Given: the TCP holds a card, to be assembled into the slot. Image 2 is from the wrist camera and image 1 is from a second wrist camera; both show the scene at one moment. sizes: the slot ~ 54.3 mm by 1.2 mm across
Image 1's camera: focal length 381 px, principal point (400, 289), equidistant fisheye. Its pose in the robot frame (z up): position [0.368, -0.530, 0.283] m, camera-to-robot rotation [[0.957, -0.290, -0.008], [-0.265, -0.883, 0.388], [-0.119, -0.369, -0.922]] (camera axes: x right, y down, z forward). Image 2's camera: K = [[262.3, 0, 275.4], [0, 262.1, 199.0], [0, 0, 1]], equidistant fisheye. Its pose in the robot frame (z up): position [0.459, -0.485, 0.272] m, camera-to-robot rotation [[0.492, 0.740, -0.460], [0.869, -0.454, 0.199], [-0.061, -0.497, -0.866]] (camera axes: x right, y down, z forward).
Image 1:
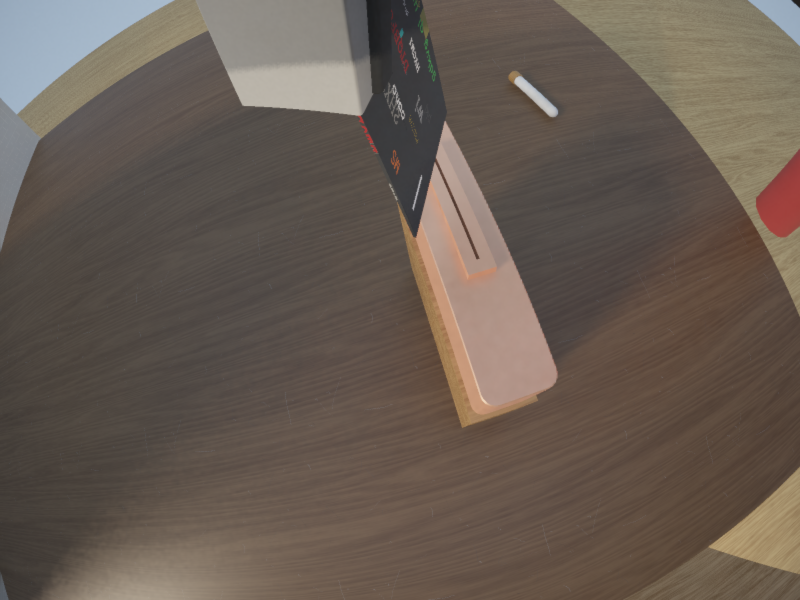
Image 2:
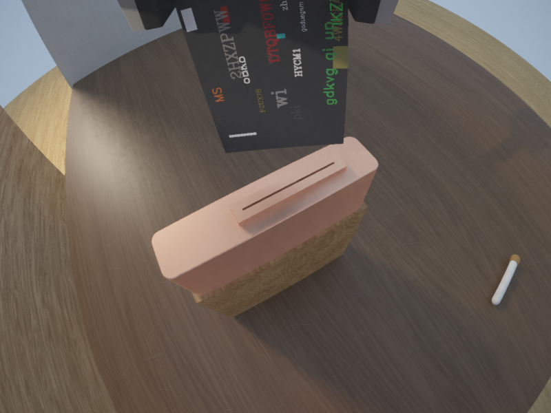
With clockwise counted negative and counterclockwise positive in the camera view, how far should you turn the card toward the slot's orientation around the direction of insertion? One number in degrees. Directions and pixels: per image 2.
+30°

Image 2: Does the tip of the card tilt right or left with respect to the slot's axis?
Right

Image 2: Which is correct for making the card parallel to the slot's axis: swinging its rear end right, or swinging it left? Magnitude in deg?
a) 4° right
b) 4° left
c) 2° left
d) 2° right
a

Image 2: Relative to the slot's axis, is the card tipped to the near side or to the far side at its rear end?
Far side

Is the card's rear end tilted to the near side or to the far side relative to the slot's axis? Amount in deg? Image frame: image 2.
Far side, 6°

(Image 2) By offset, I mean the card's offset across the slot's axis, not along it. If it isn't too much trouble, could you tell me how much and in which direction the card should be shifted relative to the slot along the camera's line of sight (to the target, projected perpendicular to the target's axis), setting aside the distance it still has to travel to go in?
6.7 mm toward the camera

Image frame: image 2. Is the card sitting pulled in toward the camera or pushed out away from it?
Pushed out away from the camera, 6.7 mm.

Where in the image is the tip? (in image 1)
(432, 168)

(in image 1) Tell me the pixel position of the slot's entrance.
(453, 199)

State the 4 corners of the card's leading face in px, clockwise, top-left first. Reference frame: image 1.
(444, 115), (446, 115), (417, 234), (414, 233)

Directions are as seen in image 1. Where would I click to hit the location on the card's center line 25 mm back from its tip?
(417, 117)

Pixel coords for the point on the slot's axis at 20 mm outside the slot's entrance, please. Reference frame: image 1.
(452, 166)

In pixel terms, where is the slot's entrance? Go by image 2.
(290, 184)

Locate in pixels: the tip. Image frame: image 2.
(283, 147)

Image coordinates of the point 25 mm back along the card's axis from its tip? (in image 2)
(276, 101)

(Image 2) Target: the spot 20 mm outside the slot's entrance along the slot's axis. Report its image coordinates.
(290, 160)

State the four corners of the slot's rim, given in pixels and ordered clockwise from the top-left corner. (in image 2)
(244, 207), (331, 162), (333, 164), (245, 209)

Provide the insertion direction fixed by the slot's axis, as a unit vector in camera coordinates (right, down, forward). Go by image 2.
[0.06, 0.50, 0.87]

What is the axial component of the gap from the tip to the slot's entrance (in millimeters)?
21.0 mm

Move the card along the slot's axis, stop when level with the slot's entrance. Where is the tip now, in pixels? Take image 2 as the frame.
(285, 174)

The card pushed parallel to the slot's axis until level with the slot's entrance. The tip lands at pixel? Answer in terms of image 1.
(434, 202)

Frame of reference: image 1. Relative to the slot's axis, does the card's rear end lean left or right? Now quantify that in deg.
Left, 7°
